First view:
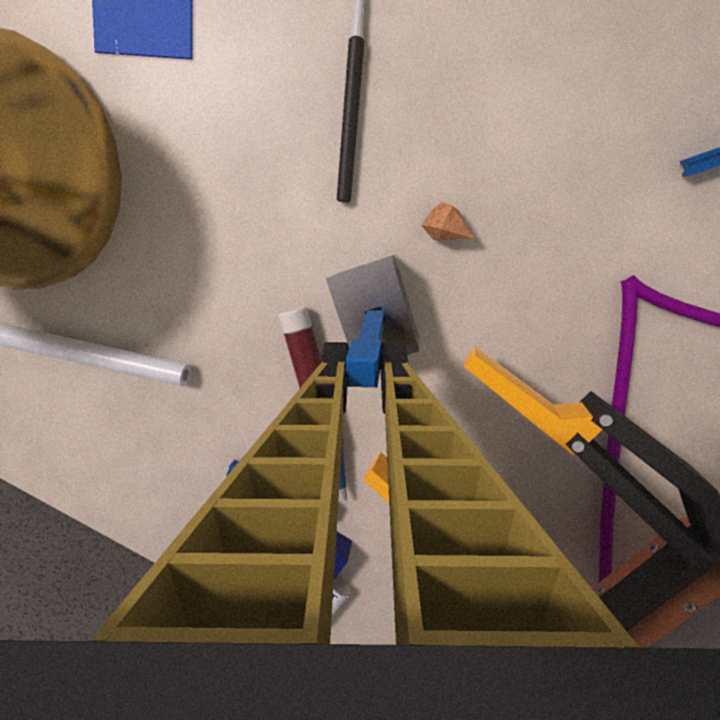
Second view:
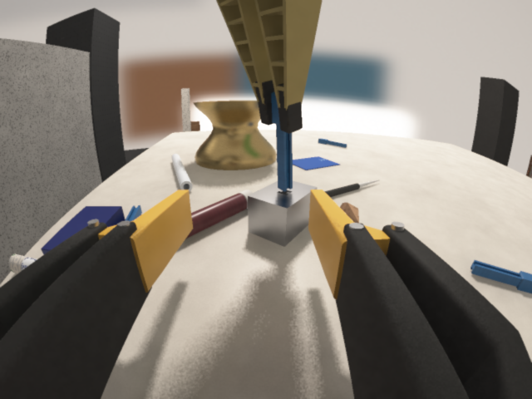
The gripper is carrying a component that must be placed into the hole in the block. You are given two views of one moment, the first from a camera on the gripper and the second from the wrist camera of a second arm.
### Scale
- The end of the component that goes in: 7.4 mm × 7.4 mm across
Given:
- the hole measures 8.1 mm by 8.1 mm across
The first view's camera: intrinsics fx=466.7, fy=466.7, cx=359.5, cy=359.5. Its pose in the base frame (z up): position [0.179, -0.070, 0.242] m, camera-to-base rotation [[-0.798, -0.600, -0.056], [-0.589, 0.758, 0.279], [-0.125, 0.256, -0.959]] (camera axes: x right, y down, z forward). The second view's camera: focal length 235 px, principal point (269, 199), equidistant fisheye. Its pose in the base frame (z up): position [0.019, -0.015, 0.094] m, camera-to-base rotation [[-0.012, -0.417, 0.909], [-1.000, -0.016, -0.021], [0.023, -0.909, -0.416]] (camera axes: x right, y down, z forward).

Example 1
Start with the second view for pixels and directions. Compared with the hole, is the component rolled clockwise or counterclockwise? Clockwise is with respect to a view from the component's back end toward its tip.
clockwise
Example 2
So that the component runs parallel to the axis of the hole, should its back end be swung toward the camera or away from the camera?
away
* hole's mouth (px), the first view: (375, 317)
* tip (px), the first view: (375, 318)
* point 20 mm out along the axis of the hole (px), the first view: (370, 325)
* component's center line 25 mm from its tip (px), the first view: (371, 334)
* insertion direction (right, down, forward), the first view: [0.13, -0.26, 0.96]
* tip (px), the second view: (285, 188)
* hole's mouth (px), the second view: (284, 191)
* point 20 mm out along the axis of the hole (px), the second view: (286, 164)
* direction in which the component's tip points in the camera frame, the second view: [0.04, 0.87, 0.49]
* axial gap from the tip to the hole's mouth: 2.6 mm
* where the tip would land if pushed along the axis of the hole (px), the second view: (284, 191)
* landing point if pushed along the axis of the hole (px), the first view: (375, 317)
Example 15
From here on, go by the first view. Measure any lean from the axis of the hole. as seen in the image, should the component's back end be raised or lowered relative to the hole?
it should be raised.
